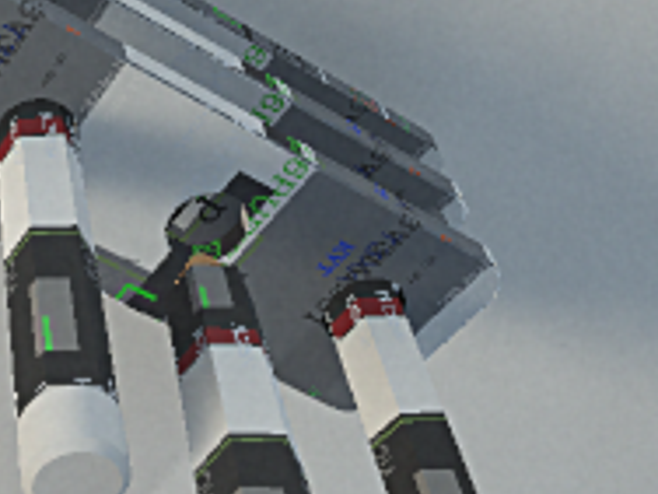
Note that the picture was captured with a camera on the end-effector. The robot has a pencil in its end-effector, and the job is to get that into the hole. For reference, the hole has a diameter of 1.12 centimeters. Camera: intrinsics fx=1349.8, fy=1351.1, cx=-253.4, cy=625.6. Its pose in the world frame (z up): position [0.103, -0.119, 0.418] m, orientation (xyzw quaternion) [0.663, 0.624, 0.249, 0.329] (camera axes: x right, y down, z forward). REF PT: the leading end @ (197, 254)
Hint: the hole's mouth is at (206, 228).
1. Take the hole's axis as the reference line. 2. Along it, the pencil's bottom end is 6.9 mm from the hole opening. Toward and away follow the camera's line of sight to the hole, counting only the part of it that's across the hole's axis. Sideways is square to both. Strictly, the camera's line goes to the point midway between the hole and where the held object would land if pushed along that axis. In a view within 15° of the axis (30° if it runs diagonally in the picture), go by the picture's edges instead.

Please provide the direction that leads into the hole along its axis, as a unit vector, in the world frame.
[0.00, 0.00, -1.00]
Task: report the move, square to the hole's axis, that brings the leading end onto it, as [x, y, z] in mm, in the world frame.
[0.5, 2.2, 0.0]
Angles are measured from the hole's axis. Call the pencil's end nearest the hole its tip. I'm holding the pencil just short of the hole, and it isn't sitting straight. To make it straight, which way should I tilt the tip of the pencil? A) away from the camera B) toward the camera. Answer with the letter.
B
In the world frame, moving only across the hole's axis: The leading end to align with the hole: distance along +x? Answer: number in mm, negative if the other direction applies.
+0.5
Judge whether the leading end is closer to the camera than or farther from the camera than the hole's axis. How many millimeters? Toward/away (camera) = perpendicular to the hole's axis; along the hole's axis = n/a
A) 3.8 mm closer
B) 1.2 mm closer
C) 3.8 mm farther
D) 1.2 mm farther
B
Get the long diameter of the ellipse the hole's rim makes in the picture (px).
87
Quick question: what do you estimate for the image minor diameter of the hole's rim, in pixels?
67
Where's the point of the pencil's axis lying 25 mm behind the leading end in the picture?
(215, 329)
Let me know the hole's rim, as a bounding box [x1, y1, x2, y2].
[164, 192, 248, 263]
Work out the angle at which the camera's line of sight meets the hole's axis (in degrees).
34
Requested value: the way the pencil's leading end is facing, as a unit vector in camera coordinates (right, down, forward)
[0.18, -0.58, 0.79]
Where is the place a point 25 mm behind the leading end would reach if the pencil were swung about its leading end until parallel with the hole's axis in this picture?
(225, 369)
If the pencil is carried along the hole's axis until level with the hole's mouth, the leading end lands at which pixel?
(190, 226)
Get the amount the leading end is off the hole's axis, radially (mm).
2.3
